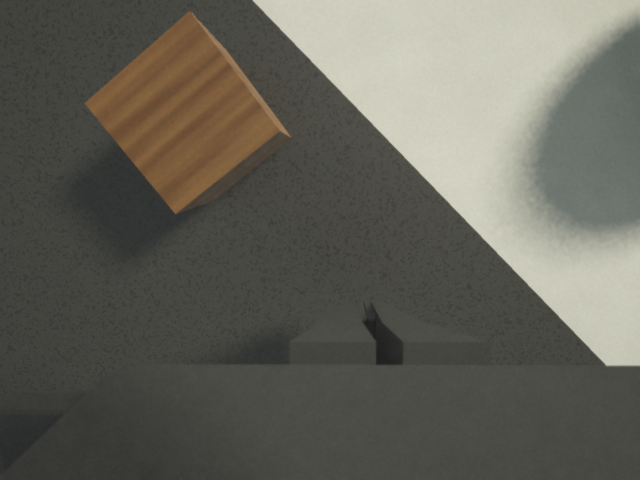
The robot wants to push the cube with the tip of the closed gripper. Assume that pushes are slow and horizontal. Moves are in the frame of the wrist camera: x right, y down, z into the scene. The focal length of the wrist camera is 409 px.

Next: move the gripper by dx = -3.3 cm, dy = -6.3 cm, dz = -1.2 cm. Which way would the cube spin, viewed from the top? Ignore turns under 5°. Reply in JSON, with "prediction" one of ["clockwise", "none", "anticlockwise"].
{"prediction": "anticlockwise"}
